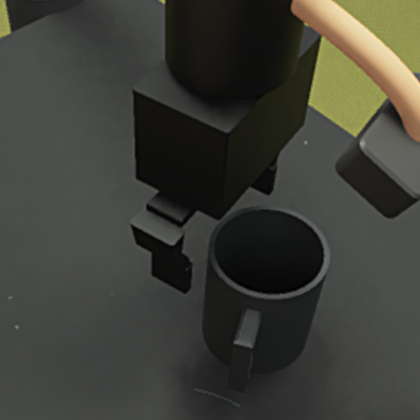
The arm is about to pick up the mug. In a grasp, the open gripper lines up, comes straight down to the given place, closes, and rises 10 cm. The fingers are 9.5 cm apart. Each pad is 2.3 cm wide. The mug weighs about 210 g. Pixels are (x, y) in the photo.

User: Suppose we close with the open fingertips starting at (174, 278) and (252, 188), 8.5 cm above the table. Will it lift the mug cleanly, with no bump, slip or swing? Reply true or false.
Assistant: false
